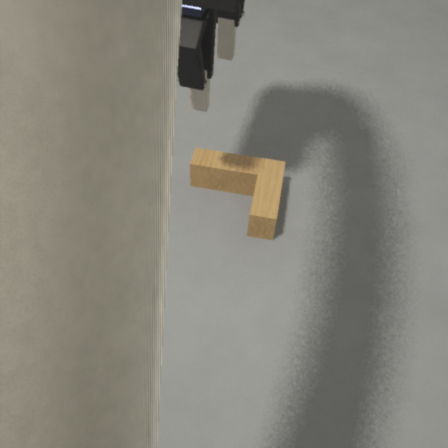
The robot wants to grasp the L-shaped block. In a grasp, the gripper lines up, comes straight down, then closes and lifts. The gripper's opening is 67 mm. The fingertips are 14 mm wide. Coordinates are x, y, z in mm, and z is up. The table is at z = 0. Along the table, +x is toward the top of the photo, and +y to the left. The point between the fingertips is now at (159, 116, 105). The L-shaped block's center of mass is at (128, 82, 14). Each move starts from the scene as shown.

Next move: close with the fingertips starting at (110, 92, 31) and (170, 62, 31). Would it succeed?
No.

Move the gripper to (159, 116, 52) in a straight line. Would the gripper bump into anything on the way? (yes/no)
no

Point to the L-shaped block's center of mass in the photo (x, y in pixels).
(246, 185)

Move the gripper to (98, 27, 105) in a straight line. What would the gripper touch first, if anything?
Nothing

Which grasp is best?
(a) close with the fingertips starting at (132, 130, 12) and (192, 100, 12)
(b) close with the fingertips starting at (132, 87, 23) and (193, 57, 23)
(a)

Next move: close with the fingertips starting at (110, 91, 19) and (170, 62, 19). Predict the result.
It's held firmly, and lifts cleanly.

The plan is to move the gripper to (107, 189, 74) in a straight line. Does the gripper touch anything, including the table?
No.

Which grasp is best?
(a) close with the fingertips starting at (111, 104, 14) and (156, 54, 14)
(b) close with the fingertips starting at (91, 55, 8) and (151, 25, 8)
(a)

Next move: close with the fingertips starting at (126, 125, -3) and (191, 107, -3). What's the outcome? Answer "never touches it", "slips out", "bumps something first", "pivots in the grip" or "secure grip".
bumps something first

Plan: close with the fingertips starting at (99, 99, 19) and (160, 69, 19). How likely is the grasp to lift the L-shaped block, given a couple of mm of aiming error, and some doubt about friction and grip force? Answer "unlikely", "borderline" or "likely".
likely

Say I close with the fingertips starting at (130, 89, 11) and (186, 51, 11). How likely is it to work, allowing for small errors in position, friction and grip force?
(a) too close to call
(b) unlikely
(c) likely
a
